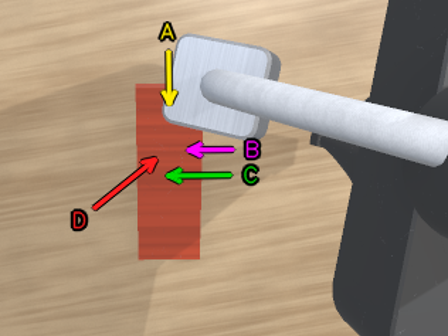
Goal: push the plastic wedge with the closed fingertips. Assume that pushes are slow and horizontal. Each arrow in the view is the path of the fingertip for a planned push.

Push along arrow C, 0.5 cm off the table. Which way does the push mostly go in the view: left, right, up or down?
left

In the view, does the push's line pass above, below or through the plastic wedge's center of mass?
Below it

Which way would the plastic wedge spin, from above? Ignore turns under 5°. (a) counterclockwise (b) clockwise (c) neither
b
